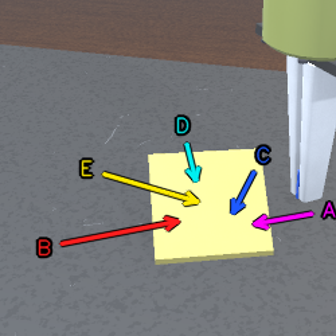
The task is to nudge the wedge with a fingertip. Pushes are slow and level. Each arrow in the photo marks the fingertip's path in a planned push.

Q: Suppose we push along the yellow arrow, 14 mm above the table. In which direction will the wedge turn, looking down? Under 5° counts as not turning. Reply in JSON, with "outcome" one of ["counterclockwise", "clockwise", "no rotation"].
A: {"outcome": "counterclockwise"}
